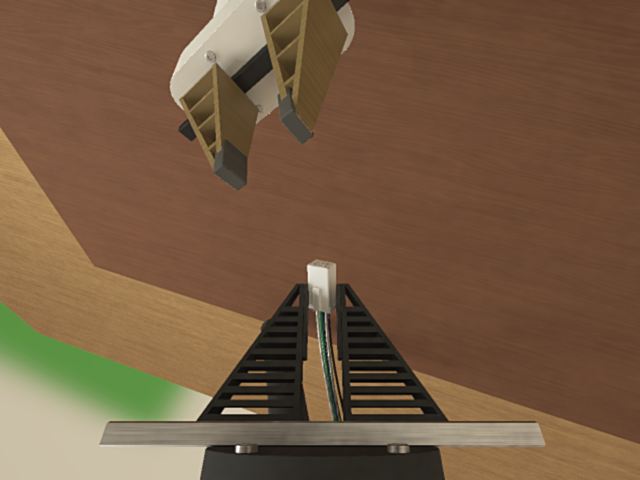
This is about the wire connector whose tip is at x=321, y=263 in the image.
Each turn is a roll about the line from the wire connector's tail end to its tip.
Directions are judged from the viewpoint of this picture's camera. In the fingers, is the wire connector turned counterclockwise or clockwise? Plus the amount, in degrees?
31 degrees clockwise

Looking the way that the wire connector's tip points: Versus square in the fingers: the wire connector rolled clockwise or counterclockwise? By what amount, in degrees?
31 degrees counterclockwise

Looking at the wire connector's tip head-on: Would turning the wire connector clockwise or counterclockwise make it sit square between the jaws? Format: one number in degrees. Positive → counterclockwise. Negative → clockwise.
31
